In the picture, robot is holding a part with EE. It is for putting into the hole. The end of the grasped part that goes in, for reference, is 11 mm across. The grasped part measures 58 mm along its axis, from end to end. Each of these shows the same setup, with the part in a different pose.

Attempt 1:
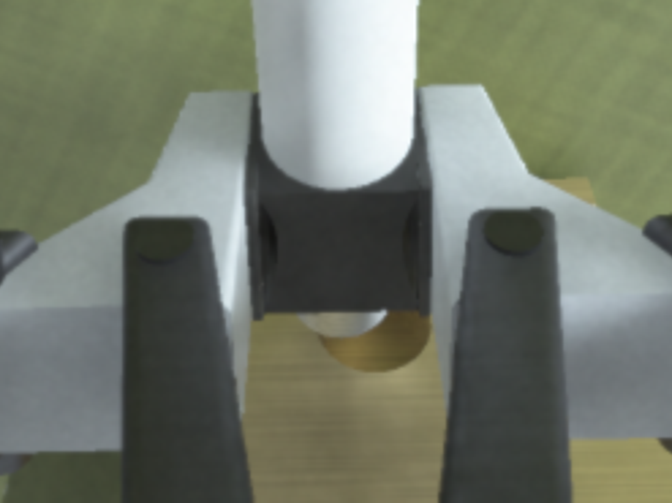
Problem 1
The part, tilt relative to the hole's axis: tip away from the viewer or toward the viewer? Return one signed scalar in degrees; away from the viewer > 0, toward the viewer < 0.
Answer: 6
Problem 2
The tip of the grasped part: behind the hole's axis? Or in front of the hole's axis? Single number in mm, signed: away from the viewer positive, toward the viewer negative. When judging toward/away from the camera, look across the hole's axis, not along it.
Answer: 0.9
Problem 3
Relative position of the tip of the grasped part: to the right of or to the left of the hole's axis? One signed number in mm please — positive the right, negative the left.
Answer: -3.5
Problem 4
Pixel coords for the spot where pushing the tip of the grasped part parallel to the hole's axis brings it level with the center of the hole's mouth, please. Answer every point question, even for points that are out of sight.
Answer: (341, 311)

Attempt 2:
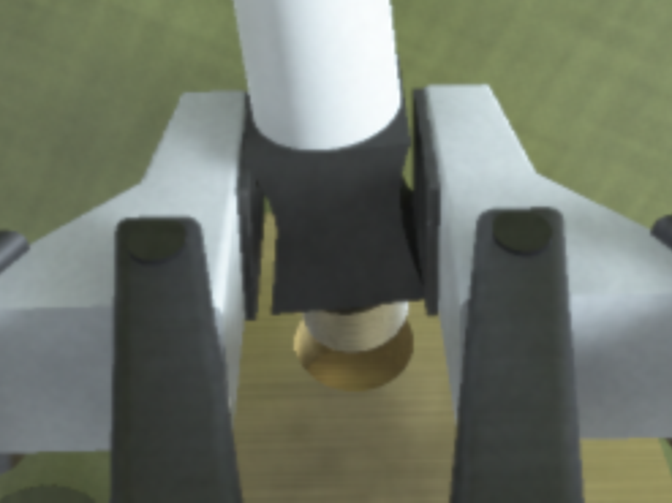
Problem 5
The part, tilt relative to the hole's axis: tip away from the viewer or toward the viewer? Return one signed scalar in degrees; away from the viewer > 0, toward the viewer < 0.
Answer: 0
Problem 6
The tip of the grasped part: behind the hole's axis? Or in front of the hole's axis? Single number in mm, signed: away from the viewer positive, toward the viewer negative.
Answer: -0.3
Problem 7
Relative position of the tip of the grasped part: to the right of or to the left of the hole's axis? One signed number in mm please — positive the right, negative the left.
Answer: 0.2
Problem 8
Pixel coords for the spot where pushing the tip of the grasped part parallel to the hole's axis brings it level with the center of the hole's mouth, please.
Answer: (356, 342)

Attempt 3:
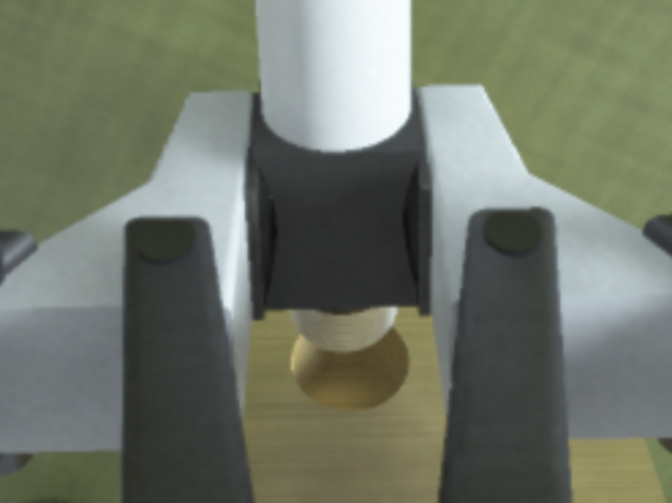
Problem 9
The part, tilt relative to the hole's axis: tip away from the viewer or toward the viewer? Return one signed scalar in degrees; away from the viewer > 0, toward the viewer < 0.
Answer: 0
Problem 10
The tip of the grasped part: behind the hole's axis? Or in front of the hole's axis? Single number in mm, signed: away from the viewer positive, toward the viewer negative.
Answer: 0.1
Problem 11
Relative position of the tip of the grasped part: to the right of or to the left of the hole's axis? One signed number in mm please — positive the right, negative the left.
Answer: -0.6
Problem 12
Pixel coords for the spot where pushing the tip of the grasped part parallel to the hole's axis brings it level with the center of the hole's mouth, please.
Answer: (344, 358)

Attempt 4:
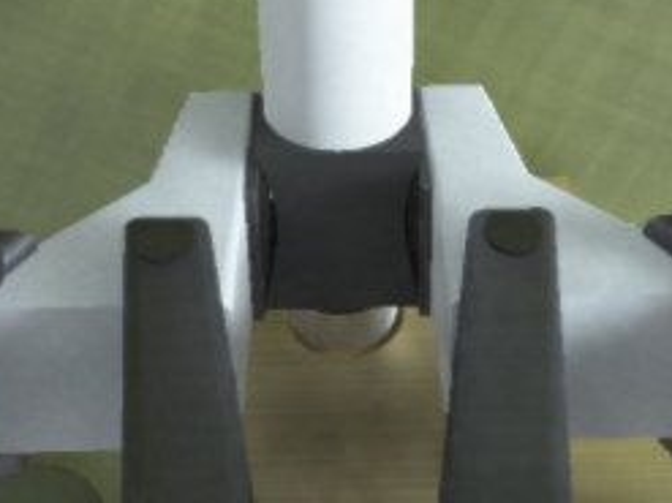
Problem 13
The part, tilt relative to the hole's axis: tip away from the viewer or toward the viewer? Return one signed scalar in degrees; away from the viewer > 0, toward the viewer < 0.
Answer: 0
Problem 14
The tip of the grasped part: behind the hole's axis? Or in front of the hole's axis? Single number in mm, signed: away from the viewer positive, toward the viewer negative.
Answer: -0.4
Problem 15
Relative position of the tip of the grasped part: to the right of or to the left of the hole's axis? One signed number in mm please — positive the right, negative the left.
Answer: -0.2
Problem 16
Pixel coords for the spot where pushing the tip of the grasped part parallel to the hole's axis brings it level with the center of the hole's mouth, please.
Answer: (342, 311)

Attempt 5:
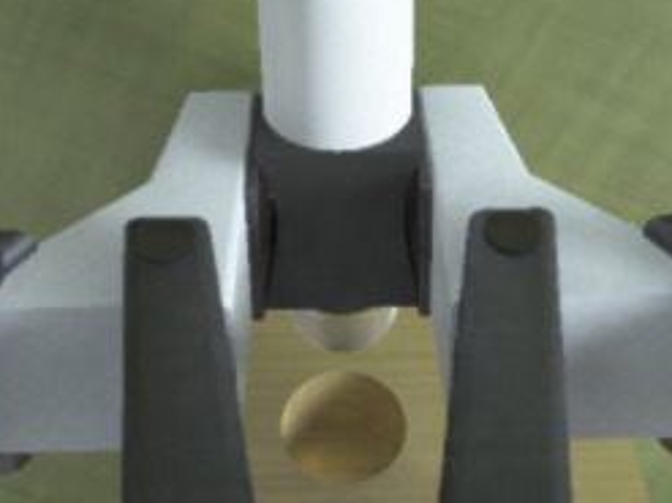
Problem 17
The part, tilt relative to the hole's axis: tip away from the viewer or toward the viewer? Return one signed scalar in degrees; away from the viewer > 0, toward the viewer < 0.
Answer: 0
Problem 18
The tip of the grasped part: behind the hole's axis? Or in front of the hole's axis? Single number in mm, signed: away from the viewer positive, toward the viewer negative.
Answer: 6.5
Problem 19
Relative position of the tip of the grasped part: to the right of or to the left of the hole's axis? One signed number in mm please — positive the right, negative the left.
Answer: 0.2
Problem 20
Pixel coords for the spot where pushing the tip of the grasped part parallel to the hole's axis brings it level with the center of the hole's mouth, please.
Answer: (344, 369)

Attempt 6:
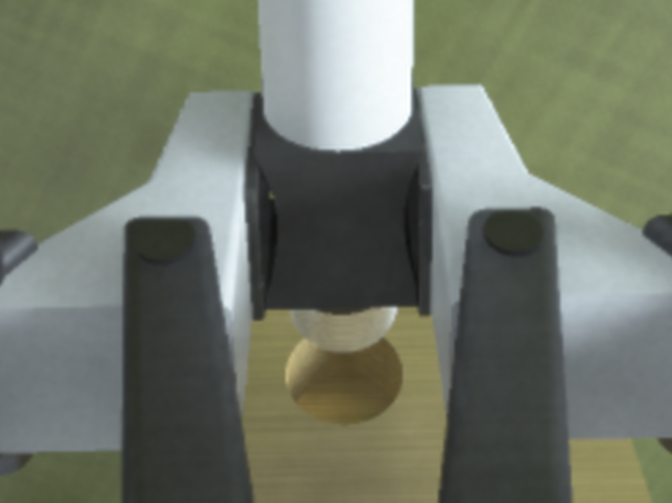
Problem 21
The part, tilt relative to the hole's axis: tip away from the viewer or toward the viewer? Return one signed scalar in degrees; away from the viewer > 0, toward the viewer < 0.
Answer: 0
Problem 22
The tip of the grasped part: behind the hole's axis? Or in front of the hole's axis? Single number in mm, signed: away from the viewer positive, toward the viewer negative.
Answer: 0.0
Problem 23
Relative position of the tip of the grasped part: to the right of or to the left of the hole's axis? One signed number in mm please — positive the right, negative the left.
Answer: 0.0
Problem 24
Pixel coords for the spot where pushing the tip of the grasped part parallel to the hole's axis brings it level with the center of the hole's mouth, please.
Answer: (344, 372)

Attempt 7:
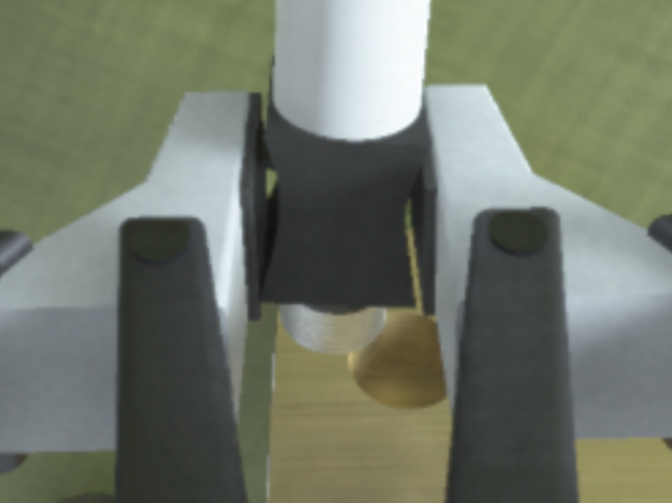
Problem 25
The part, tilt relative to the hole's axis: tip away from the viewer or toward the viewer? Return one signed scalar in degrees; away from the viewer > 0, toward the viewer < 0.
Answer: -4
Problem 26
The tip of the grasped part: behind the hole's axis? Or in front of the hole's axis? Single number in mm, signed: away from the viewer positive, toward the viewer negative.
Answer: -3.3
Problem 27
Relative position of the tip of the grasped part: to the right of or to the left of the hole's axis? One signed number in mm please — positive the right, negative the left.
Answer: -7.8
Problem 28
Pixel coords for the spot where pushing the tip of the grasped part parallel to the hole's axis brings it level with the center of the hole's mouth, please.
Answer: (334, 384)
